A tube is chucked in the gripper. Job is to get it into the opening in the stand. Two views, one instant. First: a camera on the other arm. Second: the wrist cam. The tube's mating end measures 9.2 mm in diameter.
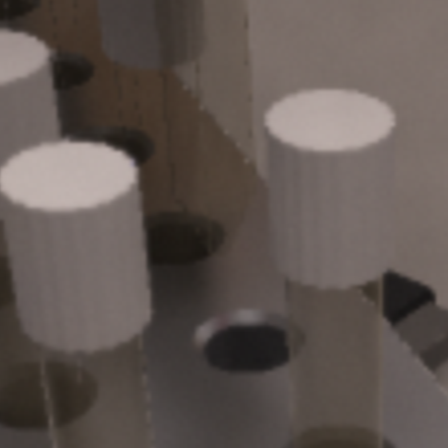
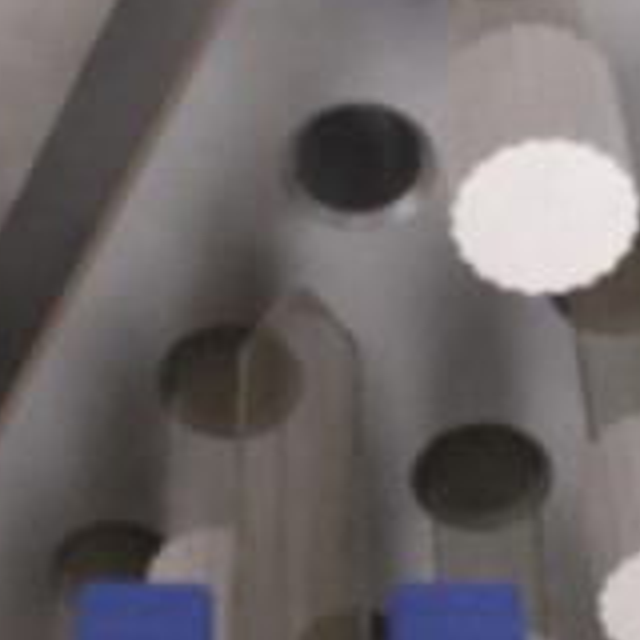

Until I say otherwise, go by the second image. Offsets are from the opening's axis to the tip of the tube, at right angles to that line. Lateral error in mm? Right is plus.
-4.7 mm
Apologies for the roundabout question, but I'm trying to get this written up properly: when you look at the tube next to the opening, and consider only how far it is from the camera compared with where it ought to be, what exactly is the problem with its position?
It's too far from the camera
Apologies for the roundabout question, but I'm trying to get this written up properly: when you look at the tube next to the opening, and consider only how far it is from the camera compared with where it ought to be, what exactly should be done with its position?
Move it closer to the camera
